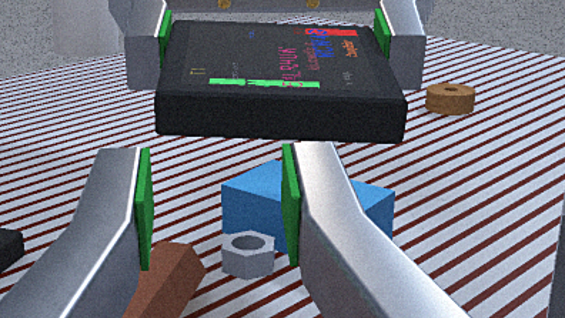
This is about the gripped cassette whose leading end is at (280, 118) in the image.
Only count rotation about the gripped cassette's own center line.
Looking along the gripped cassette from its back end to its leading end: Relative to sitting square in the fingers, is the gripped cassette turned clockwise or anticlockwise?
anticlockwise
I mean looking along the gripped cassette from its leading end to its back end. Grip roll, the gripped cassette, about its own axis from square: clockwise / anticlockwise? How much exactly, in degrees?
clockwise, 3 deg
